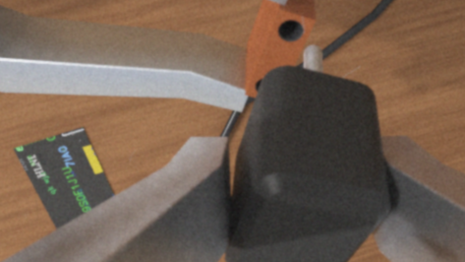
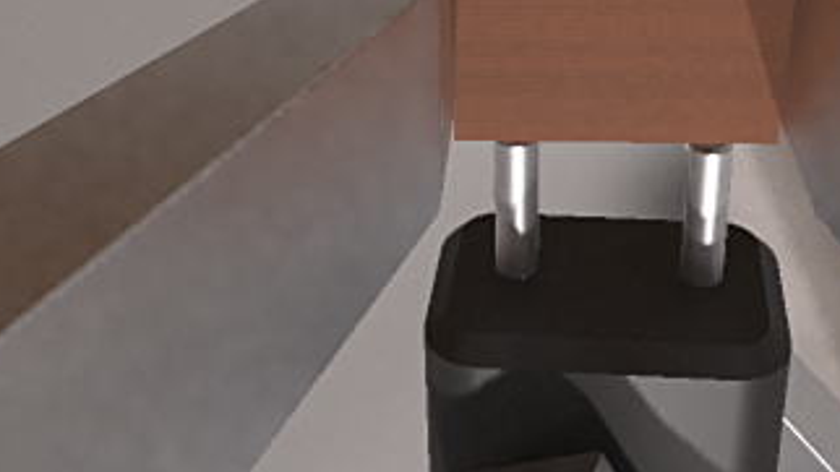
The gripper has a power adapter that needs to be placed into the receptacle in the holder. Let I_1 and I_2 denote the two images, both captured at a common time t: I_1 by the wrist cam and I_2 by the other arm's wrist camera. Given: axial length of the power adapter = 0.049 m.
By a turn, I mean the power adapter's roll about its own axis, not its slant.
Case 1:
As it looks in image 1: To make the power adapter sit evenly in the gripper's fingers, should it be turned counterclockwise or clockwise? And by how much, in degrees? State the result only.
counterclockwise, 16 degrees
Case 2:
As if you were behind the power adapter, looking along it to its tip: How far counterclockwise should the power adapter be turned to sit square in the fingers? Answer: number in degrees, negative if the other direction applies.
16
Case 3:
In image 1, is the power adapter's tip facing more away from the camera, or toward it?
away
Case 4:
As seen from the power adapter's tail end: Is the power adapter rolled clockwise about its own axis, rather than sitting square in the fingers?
yes
